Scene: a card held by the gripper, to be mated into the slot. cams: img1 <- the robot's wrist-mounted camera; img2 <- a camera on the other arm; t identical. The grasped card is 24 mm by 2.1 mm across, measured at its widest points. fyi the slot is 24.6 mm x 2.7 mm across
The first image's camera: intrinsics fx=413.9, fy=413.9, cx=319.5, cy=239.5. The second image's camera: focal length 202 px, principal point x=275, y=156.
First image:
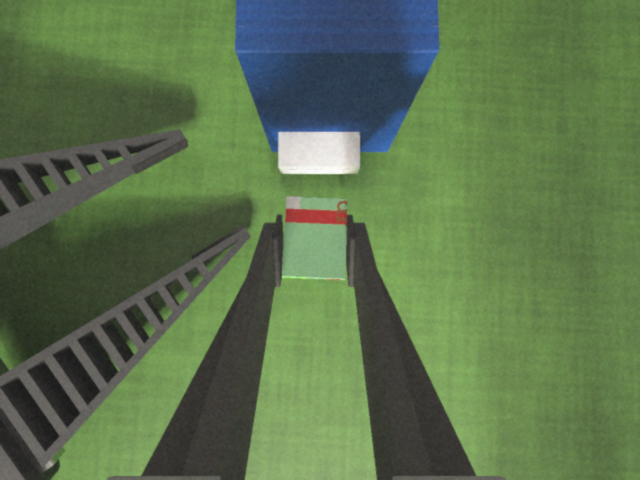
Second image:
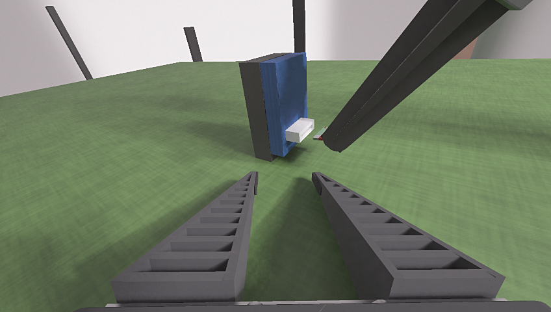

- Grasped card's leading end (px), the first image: x=317, y=198
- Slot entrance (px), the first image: x=319, y=169
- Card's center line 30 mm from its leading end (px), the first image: x=313, y=273
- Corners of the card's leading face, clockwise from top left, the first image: x=286, y=196, x=347, y=198, x=347, y=200, x=287, y=197
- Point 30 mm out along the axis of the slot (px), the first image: x=319, y=244
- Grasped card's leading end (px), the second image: x=318, y=132
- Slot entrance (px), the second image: x=307, y=130
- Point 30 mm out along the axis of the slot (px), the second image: x=339, y=136
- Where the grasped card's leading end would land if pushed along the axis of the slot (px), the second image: x=306, y=130
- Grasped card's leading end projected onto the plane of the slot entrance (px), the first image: x=317, y=169

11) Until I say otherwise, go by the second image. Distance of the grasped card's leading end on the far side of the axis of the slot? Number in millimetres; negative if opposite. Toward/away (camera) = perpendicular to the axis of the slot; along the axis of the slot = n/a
-1

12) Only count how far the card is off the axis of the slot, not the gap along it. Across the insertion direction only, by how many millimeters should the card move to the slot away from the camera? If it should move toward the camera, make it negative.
+1 mm

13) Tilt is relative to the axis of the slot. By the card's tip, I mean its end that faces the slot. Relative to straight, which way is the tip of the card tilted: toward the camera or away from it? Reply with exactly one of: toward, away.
away

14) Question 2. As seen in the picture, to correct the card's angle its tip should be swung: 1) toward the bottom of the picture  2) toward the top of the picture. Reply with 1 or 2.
2

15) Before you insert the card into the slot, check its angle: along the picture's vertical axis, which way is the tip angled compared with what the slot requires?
Down

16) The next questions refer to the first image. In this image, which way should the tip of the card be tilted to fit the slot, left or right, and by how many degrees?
Left, 2 degrees

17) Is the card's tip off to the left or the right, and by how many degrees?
The right, 2°

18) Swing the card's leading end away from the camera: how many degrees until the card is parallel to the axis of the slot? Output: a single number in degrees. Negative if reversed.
-7

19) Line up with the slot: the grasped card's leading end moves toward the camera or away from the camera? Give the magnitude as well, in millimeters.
0 mm
